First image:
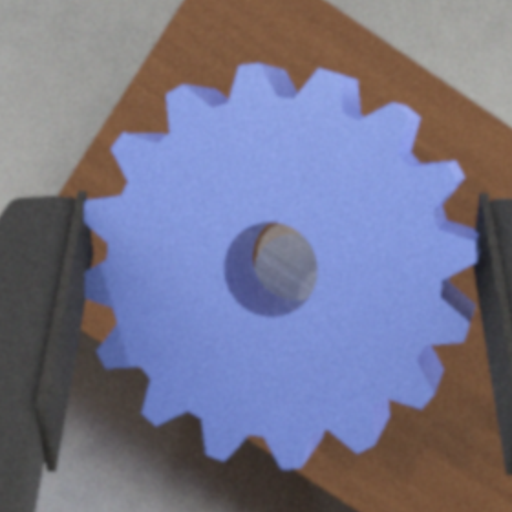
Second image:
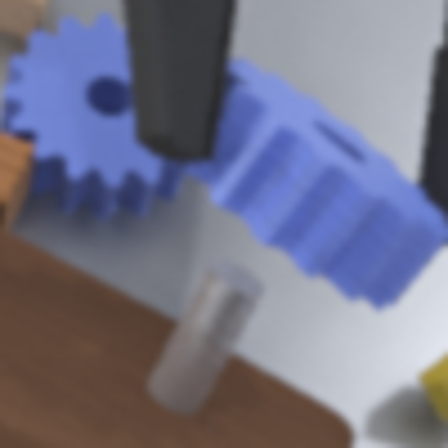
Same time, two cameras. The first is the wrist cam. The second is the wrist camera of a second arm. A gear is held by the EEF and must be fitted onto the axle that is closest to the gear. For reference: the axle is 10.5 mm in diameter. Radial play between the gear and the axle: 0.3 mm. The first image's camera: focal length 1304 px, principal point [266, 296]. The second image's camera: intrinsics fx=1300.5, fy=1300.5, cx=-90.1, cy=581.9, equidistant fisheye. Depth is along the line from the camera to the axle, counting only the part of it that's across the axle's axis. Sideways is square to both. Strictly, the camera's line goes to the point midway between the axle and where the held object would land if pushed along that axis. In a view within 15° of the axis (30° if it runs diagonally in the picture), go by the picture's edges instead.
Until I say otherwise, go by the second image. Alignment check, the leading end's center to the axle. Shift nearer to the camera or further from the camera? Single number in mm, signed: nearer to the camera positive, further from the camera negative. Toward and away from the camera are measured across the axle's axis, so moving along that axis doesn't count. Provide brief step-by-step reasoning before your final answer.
Leading end at [283, 216], axle at [238, 277]
Gap along the axis ≈ 15.0 mm
Pushed straight on, it lands at [244, 288]
Its miss has a component of 6.7 px nearer to the camera
Scale that way ≈ 2.22 px/mm
Offset = 6.7 / 2.22 = 3.0 mm
=> -3.0

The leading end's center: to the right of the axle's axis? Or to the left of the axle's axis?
right

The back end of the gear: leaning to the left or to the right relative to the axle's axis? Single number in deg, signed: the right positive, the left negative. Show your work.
Leading end at [283, 216]
10 mm back along its center line: [319, 169]
If it were straight, that would be at [310, 165]
The difference has a component of 9.6 px to the right
At about 6.2 px/mm, that's 9.6 / 6.2 = 1.5 mm
Its back end leans asin(1.5 / 10) = 9° that way, so its leading end points to the left
=> 9

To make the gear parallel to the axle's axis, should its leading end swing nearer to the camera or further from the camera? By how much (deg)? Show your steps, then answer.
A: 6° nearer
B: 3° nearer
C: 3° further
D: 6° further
If it were straight, the gear would be seen about 71° from end-on
It's seen about 77° from end-on
Its back end leans 77 - 71 = 6° further from the camera, so its leading end points nearer to the camera
=> D
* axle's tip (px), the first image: [292, 272]
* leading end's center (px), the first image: [294, 257]
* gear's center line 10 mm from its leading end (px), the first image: [280, 264]
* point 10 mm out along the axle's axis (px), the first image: [292, 280]
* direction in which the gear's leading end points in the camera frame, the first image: [0.20, -0.12, 0.97]
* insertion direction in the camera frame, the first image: [0.01, -0.13, 0.99]
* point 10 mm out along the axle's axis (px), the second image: [263, 230]
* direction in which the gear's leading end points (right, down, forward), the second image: [-0.48, 0.65, 0.58]
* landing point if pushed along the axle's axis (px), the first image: [294, 246]
